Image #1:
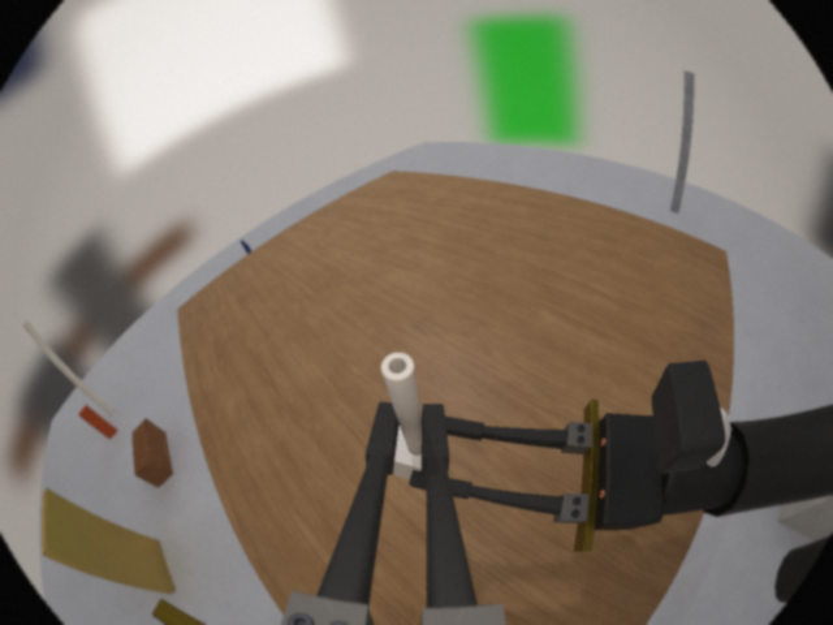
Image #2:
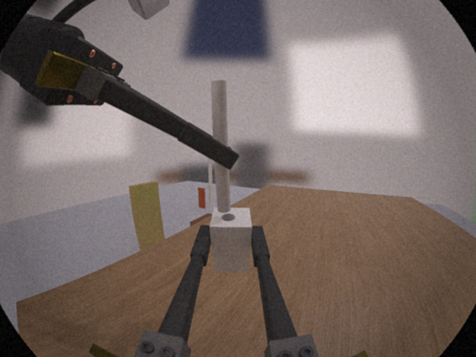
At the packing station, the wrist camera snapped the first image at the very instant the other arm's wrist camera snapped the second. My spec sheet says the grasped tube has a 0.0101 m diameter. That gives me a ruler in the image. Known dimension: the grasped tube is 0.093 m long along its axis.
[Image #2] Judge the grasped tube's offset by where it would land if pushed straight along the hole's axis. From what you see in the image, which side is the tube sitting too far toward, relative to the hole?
The left
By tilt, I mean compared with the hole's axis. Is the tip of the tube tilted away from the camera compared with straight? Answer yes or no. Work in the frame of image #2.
no
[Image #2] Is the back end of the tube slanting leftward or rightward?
It slants leftward.
